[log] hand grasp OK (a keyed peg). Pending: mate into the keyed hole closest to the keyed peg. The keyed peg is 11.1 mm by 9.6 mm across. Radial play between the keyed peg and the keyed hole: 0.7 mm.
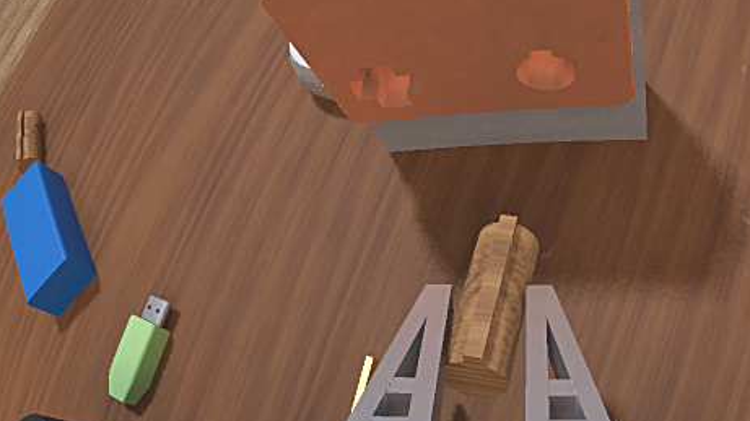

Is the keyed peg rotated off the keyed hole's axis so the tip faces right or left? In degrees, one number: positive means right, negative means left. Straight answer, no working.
8
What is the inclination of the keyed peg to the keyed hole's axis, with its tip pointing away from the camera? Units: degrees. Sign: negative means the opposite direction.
18
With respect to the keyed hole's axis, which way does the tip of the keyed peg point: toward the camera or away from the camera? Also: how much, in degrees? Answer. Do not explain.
away, 18°
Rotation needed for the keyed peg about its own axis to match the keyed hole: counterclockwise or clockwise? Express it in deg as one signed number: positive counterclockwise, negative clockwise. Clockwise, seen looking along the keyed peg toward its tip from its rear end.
10
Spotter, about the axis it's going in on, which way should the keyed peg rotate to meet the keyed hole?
Counterclockwise
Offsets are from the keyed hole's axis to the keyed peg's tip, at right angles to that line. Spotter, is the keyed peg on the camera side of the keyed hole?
Yes
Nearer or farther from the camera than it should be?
nearer
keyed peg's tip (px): (508, 242)
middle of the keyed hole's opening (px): (545, 73)
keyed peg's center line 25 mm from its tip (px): (474, 380)
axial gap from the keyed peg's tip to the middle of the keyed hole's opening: 36 mm
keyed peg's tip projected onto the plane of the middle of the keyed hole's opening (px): (520, 59)
